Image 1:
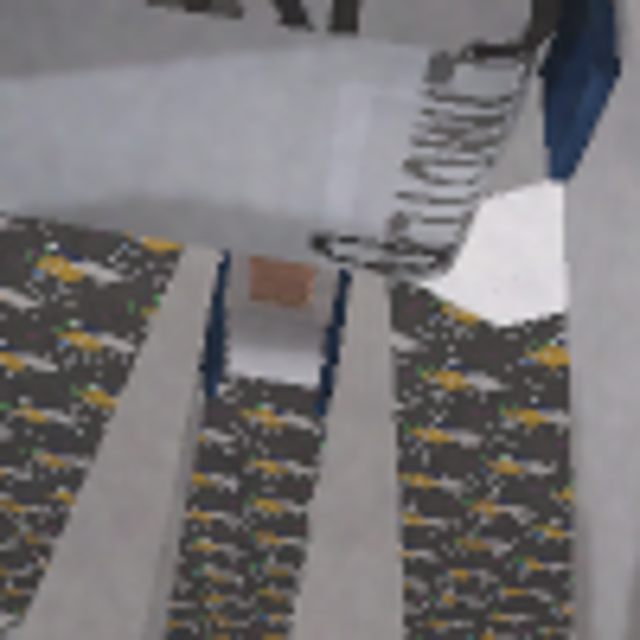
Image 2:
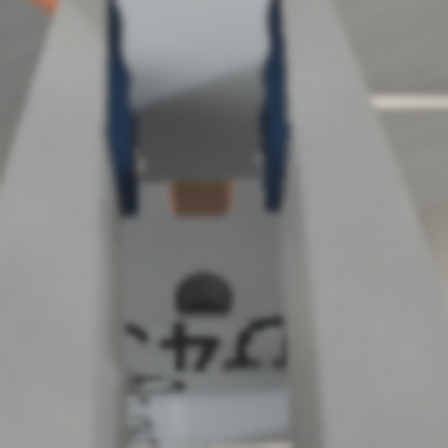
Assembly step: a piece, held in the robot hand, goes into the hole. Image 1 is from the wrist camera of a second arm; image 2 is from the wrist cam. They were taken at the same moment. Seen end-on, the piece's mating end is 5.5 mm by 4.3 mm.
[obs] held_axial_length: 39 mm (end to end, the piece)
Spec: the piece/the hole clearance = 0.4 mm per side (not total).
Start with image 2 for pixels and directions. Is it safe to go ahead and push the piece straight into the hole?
Yes. It's lined up and straight, so guide it straight in.
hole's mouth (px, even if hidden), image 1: (289, 155)
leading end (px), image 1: (282, 259)
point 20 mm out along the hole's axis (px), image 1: (284, 238)
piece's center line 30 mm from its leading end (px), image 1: (277, 339)
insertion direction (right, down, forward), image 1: [-0.02, -0.40, -0.92]
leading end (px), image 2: (200, 201)
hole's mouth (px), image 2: (203, 298)
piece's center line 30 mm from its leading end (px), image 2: (194, 9)
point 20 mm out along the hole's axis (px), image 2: (201, 226)
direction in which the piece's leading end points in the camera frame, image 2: [0.01, 0.48, 0.88]
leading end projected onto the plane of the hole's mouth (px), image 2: (204, 299)
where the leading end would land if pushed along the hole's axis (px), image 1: (288, 156)
